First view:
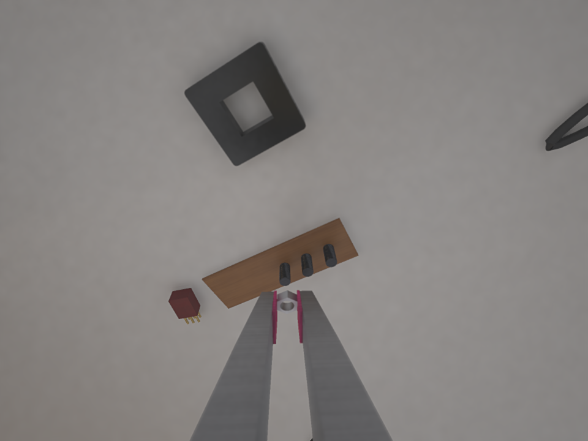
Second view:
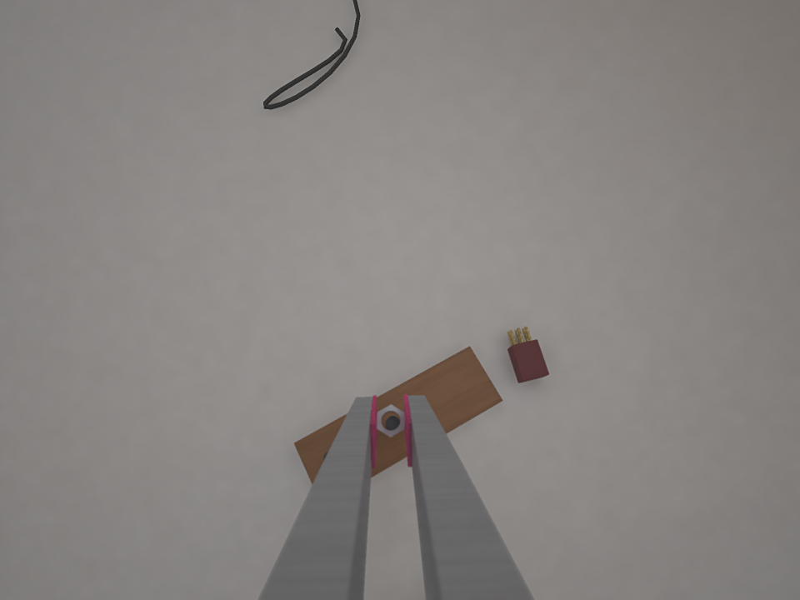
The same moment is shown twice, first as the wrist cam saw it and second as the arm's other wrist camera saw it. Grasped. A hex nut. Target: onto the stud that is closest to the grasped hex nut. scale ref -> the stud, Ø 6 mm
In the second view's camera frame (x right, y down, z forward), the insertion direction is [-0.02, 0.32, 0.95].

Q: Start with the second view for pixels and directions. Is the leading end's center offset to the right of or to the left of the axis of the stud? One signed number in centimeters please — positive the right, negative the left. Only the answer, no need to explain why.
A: -0.08

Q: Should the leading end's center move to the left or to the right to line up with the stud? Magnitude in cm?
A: 0.08 cm right

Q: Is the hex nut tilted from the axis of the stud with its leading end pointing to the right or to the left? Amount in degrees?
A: 0°
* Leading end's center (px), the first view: [287, 298]
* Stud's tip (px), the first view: [285, 282]
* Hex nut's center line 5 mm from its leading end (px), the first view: [287, 305]
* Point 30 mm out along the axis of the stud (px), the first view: [285, 329]
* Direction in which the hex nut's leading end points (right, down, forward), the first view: [-0.03, -0.53, 0.85]
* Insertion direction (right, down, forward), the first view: [-0.03, -0.53, 0.85]
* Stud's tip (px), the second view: [392, 423]
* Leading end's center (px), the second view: [390, 421]
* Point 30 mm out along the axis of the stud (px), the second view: [393, 419]
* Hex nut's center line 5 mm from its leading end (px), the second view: [390, 420]
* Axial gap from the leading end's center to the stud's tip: 1.08 cm
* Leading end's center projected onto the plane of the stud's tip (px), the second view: [390, 422]
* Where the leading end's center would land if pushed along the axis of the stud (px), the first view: [286, 282]

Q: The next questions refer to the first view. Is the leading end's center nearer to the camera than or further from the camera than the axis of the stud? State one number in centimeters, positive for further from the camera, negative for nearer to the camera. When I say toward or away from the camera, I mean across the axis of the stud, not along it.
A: 0.03

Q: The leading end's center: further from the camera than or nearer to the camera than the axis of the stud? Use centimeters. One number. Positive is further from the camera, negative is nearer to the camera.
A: 0.03
